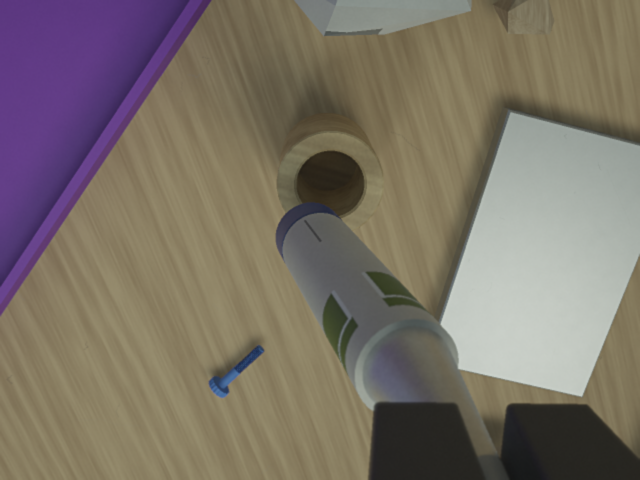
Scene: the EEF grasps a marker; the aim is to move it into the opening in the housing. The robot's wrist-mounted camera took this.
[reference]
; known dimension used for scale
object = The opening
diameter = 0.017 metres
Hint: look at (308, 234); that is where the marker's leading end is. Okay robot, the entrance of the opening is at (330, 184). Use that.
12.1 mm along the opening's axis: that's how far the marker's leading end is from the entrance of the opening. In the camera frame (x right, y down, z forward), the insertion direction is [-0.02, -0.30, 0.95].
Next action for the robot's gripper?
Swing the marker's tail end 12° left, pivoting on its leading end. Shift the marker 5.5 mm right and 9.2 mm up in the image. Then push it straight in.
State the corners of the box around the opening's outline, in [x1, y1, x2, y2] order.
[296, 151, 364, 217]
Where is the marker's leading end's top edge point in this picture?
(308, 205)
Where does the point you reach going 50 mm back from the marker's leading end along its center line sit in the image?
(370, 318)
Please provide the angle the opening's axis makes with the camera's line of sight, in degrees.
13°
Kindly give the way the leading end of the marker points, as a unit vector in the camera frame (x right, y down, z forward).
[-0.23, -0.30, 0.93]
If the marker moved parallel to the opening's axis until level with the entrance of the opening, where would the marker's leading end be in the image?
(308, 220)
